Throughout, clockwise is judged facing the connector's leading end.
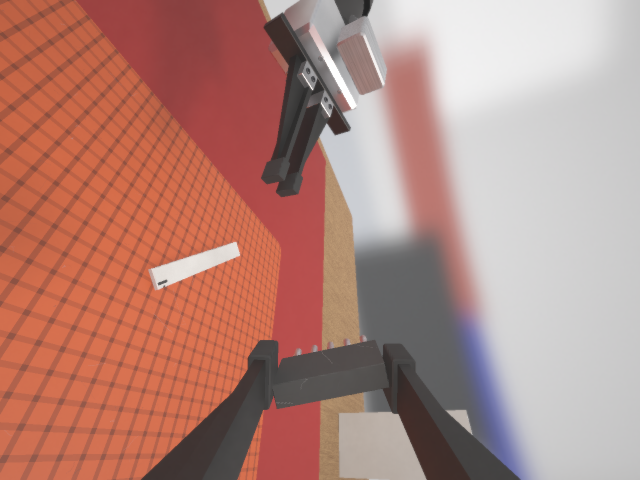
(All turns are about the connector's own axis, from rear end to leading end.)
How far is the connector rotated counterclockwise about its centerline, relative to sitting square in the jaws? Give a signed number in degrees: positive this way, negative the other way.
-14
